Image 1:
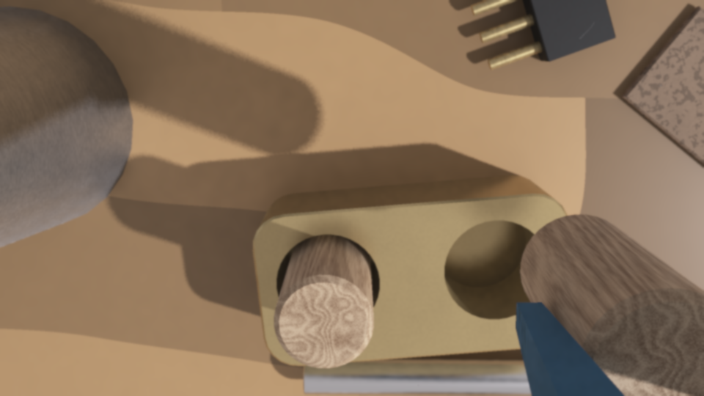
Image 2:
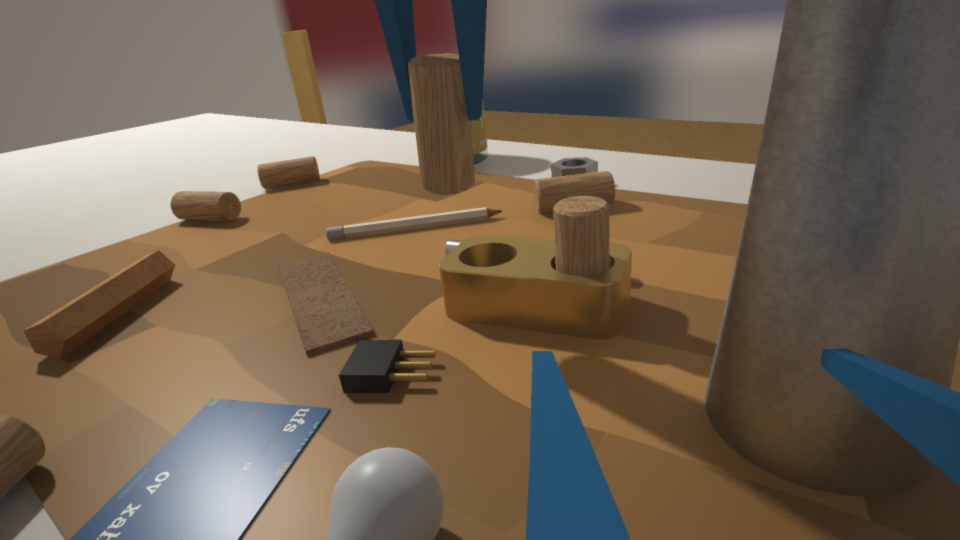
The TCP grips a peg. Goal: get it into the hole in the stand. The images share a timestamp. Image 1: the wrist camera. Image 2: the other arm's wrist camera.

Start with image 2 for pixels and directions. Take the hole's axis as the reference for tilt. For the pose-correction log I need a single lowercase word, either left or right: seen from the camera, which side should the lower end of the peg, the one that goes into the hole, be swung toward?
right

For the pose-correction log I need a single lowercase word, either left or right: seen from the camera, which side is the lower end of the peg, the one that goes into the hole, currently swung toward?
left

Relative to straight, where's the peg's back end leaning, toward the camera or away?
It's leaning toward the camera.

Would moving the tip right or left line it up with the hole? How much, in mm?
Right, 15 mm

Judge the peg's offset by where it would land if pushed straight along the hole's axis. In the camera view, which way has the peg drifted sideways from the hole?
To the left

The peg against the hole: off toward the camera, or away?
toward the camera

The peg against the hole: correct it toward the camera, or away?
away
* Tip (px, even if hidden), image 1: [575, 267]
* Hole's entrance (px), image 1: [496, 270]
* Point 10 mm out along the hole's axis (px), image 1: [504, 283]
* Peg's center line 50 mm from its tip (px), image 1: [660, 364]
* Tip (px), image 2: [448, 185]
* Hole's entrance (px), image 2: [487, 254]
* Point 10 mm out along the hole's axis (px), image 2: [485, 235]
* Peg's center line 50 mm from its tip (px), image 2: [438, 67]
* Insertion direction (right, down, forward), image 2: [0.10, 0.90, 0.43]
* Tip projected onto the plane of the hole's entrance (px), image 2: [458, 264]
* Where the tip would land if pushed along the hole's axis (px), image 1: [530, 221]

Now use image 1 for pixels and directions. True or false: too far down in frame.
False

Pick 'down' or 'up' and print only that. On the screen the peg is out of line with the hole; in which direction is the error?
up

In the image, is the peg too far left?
No

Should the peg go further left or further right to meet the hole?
left
